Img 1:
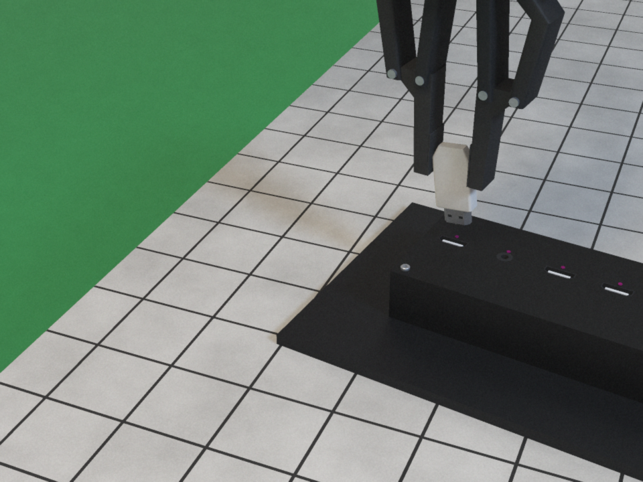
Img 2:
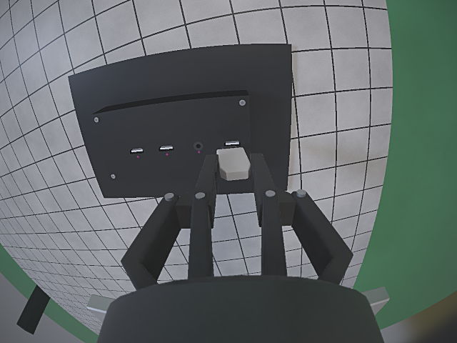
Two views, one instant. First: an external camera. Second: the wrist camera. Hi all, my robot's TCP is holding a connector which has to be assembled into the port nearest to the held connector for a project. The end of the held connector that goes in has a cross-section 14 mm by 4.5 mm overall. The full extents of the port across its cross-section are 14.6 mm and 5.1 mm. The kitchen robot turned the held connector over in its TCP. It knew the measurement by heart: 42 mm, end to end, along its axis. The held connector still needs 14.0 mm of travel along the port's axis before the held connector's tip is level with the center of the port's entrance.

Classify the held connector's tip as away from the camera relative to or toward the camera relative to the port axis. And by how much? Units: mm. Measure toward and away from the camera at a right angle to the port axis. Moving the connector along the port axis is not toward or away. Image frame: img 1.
3.1 mm toward
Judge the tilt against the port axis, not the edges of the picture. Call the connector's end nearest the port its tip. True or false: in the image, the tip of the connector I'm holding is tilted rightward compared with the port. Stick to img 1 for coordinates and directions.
True
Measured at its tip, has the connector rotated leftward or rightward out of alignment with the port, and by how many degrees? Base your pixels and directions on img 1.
Rightward, 7°
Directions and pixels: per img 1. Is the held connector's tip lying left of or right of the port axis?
Right
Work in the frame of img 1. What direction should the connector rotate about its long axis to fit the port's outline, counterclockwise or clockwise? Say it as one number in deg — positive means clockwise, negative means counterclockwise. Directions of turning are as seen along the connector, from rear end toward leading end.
-2
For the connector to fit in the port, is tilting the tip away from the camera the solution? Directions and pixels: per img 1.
Yes
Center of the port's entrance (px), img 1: (452, 241)
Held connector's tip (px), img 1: (457, 222)
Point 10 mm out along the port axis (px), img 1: (454, 225)
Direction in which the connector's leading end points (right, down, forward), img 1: [0.12, 0.87, 0.47]
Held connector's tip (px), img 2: (228, 148)
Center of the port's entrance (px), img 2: (232, 144)
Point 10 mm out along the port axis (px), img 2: (232, 148)
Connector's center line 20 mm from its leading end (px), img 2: (232, 159)
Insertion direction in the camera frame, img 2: [-0.01, -0.49, 0.87]
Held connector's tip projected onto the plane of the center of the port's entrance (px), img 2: (228, 141)
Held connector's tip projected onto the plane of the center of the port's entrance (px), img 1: (455, 245)
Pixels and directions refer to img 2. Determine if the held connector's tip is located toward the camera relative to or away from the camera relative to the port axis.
Toward
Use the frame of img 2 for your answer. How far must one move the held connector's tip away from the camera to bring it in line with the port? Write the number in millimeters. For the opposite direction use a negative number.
+2.0
